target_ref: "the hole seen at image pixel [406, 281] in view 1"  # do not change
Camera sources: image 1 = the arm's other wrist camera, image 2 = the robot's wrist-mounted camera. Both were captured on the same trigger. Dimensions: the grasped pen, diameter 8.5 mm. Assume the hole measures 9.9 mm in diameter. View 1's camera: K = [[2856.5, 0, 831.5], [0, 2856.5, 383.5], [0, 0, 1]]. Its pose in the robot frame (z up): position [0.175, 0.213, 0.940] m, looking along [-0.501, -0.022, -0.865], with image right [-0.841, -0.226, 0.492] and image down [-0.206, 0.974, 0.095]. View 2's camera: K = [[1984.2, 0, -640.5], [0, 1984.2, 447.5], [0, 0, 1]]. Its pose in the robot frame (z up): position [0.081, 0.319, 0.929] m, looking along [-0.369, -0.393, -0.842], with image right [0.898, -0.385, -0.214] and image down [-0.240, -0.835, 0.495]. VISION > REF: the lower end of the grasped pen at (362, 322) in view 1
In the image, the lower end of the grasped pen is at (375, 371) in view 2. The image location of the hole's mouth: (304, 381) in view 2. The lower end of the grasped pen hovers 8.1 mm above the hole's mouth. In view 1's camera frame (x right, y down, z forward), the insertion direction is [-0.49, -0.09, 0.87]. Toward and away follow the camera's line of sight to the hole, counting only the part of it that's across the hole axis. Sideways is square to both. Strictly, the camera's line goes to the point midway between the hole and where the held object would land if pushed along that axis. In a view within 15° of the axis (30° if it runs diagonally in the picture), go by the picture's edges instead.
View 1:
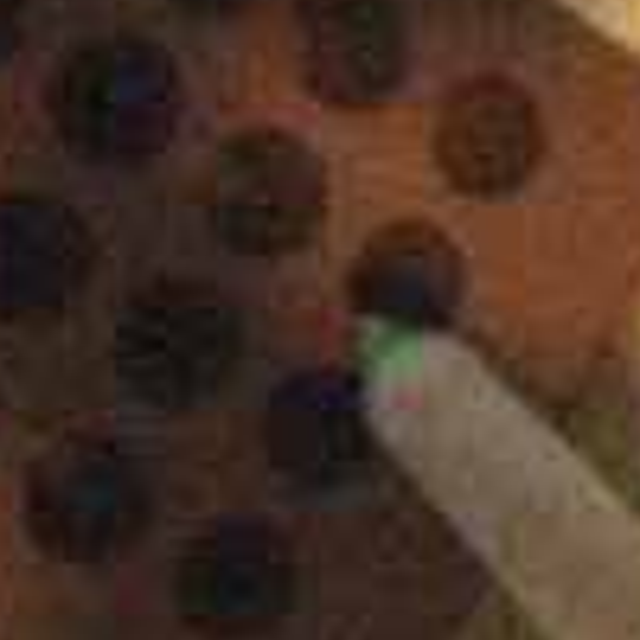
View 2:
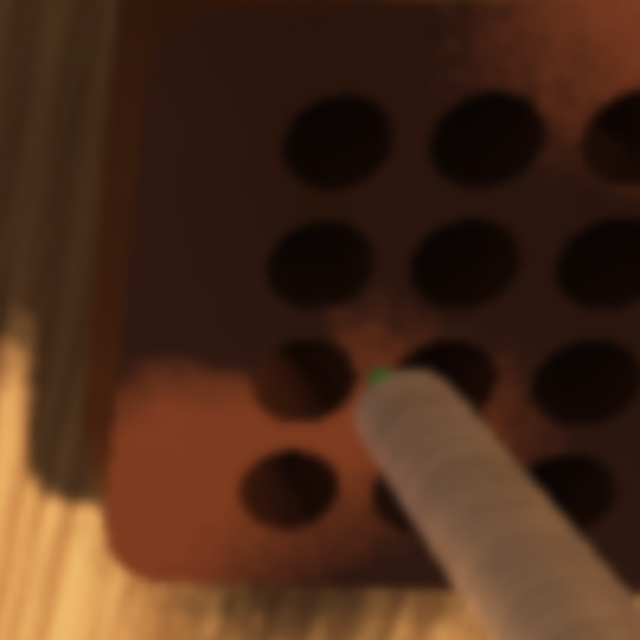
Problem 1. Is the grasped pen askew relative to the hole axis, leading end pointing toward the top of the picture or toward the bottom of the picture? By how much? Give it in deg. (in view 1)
14 degrees up
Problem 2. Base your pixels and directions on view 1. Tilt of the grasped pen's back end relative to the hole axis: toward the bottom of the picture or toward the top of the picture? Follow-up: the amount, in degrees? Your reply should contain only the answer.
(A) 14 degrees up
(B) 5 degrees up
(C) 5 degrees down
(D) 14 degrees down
D
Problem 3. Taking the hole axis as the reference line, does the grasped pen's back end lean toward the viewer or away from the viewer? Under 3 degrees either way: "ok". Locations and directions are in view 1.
ok
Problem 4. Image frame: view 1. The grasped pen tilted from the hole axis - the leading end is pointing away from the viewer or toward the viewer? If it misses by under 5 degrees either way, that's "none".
none
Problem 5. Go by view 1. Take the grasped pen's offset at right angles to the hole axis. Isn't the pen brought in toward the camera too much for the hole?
Yes
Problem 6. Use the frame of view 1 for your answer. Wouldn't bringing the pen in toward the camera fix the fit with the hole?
No
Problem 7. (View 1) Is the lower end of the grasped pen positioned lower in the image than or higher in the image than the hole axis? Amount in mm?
3.6 mm lower
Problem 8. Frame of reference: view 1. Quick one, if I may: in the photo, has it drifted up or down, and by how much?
Down, 3.6 mm
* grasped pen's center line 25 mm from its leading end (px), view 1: (467, 438)
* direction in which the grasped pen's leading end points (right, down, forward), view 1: [-0.41, -0.32, 0.85]
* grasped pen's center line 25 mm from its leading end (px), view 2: (427, 442)
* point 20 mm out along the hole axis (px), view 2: (344, 480)
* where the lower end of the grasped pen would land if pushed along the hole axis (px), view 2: (357, 334)
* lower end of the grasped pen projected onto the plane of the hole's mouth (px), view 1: (325, 313)
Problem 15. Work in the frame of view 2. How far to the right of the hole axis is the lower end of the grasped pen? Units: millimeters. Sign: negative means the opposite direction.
6.2
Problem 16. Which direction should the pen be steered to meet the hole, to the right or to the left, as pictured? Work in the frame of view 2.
It should be steered to the left.
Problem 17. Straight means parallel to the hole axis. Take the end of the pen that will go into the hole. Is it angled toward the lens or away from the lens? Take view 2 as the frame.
Away from the lens
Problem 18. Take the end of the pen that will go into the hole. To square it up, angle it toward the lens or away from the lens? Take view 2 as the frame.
Toward the lens
